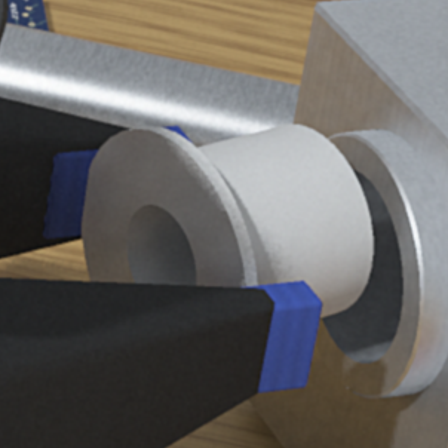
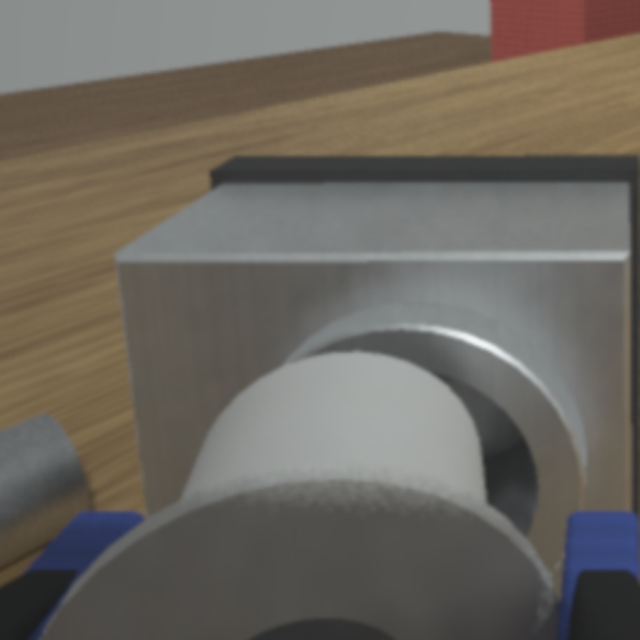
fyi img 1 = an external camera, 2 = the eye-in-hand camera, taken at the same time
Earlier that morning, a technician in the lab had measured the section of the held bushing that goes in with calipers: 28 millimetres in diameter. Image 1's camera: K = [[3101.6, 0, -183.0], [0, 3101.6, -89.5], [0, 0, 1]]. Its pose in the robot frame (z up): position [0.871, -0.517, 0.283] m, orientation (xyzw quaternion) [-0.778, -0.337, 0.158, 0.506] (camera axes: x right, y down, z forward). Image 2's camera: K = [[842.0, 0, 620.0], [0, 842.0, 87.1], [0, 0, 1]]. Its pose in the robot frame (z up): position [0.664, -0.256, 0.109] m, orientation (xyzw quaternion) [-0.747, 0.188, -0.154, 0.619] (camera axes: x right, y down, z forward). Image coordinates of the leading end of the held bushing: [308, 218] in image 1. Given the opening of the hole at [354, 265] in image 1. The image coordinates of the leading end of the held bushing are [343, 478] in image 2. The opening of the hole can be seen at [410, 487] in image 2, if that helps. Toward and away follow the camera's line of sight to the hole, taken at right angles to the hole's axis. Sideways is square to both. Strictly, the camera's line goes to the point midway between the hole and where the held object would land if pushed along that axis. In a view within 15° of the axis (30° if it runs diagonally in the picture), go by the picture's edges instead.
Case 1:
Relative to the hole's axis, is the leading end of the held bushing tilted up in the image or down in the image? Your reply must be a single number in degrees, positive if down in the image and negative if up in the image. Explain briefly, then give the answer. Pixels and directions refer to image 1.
Leading end at [308, 218]
20 mm back along its center line: [198, 250]
If it were straight, that would be at [182, 231]
The difference has a component of 20.0 px down in the image
At about 7.09 px/mm, that's 20.0 / 7.09 = 2.8 mm
Its back end leans asin(2.8 / 20) = 8° that way, so its leading end points up in the image
Answer: -8

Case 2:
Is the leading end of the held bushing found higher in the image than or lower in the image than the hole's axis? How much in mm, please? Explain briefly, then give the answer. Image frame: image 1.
Leading end at [308, 218], hole at [354, 265]
Gap along the axis ≈ 5.8 mm
Pushed straight in, it lands at [343, 215]
Its miss has a component of 50.8 px up in the image
Scale that way ≈ 6.95 px/mm
Offset = 50.8 / 6.95 = 7.3 mm
Answer: higher, 7.3 mm

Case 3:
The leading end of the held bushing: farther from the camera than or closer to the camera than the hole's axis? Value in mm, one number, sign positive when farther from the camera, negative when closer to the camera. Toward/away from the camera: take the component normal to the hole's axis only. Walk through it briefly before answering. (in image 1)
Image 1: leading end at [308, 218], hole at [354, 265]
Image 2: leading end at [343, 478], hole at [410, 487]
Let g be the gap along the axis, d the offset away from image 1's camera, and s the offset downward in image 1
s ≈ -7.3 mm
In image 1 it looks 5.7 mm out along the axis: 0.88 g + 0.47 d = 5.7
In image 2 it looks -6.7 mm across the axis (right is positive): -0.56 d + 0.83 s = -6.7
Solving: g = 5.9 mm, d = 1.1 mm
Answer: 1.1

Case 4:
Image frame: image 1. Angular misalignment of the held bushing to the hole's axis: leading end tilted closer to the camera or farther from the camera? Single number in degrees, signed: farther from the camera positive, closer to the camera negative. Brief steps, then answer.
If it were straight, the held bushing would be seen about 63° from end-on
It's seen about 53° from end-on
Its back end leans 63 - 53 = 10° closer to the camera, so its leading end points farther from the camera
Answer: 10
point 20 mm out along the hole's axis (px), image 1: [229, 278]
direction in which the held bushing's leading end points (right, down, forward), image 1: [0.85, -0.17, 0.50]
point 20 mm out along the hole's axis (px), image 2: [353, 637]
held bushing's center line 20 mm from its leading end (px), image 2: [320, 638]
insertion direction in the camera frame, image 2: [0.00, -0.19, 0.98]
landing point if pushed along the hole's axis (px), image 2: [360, 444]
